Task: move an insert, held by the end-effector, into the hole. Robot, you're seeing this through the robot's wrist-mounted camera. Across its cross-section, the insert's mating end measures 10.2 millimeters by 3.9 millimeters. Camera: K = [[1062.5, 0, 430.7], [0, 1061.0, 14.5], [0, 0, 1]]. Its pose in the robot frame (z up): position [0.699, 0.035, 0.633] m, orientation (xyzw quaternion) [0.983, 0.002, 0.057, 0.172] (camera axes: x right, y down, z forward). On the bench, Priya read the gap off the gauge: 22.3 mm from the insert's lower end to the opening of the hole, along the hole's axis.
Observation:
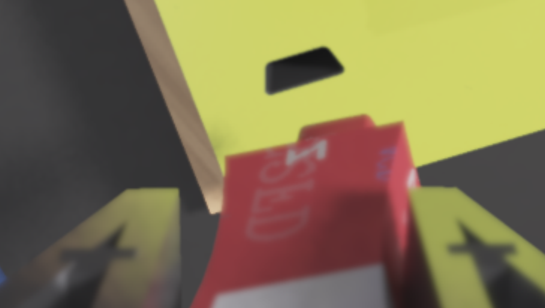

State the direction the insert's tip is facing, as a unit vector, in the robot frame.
[0.10, -0.02, -0.99]
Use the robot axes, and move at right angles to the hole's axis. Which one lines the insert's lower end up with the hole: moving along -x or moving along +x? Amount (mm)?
4.2 mm -x
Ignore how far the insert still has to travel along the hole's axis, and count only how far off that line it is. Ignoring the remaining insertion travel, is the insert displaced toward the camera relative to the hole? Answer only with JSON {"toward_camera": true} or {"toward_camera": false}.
{"toward_camera": true}
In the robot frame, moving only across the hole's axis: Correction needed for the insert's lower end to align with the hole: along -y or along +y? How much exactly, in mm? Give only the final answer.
1.4 mm -y
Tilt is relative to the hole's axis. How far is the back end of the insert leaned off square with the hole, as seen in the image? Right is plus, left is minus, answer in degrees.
-5.9°
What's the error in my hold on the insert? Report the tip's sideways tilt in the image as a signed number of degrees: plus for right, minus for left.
5.9°
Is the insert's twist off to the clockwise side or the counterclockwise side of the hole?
clockwise
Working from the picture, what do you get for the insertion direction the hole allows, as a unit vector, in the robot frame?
[0.00, 0.00, -1.00]
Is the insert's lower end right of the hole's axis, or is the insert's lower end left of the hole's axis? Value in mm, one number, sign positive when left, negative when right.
-4.2
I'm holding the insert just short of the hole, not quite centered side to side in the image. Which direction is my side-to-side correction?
Leftward.
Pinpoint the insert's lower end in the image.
(338, 134)
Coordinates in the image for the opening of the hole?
(301, 69)
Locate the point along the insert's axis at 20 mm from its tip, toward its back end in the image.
(322, 226)
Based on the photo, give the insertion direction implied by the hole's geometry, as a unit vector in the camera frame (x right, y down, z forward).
[-0.11, -0.34, 0.93]
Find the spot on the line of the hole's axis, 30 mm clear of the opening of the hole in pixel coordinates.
(300, 180)
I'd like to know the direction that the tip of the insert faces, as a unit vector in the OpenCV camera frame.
[-0.01, -0.32, 0.95]
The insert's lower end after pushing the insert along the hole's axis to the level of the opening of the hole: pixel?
(333, 58)
